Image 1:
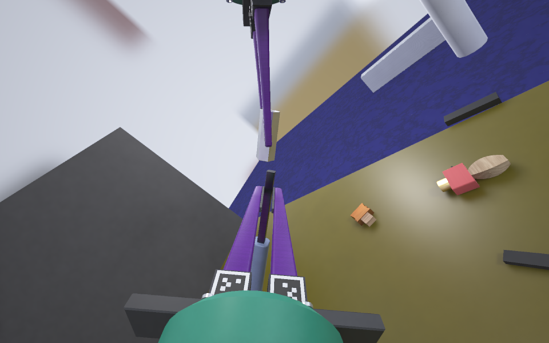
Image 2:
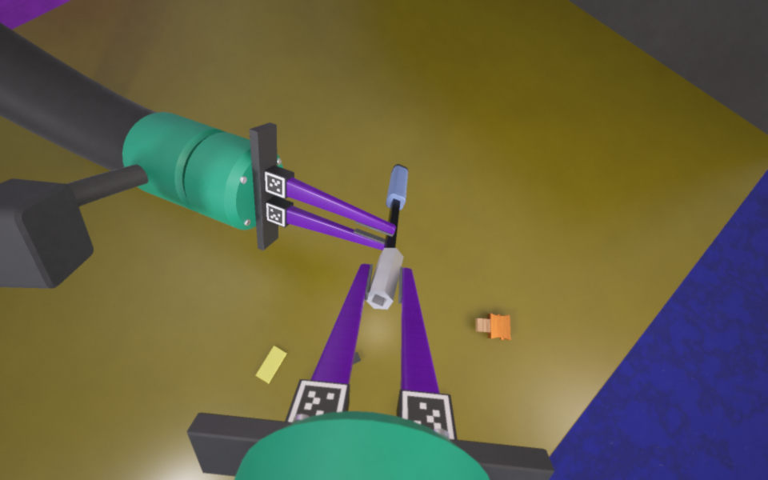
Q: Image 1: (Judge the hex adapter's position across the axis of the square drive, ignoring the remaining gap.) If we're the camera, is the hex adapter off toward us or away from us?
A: away from us

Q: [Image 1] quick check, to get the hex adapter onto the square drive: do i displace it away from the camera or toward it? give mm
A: toward the camera, 1.3 mm

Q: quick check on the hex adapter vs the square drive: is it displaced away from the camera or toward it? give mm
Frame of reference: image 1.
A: away from the camera, 1.3 mm

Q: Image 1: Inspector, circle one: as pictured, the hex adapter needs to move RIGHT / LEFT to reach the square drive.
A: Right

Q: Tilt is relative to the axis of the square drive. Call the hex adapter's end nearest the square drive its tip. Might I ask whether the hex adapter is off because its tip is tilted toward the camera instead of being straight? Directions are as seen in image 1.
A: No

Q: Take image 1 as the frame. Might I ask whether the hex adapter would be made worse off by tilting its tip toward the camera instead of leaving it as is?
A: No
